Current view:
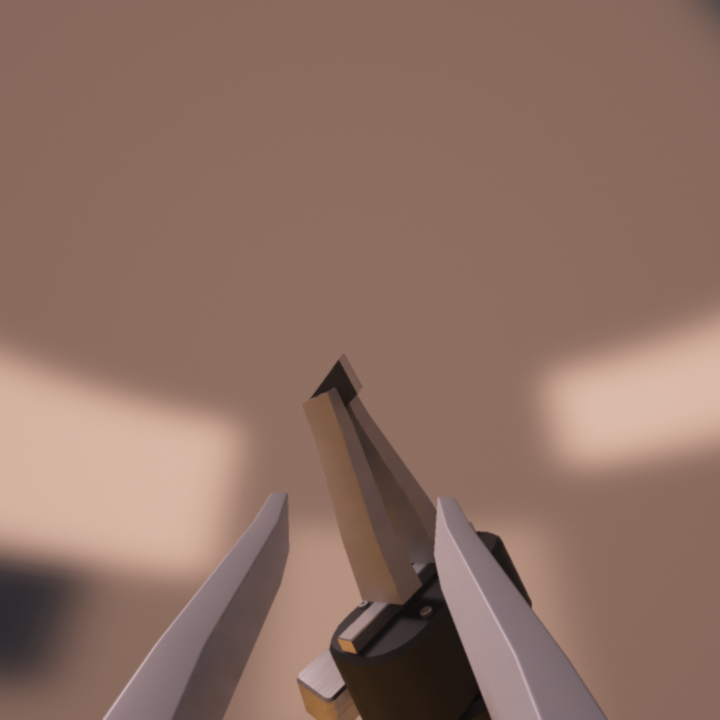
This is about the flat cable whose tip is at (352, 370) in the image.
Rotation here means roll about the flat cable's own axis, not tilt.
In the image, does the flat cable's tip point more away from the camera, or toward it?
toward
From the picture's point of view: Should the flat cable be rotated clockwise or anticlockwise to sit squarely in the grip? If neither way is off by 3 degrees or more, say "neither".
anticlockwise
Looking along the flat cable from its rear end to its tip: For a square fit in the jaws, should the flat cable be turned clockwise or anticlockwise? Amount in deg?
9.6 degrees clockwise
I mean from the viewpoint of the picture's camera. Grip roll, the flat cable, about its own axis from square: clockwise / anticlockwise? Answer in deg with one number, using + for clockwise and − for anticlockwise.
9.6
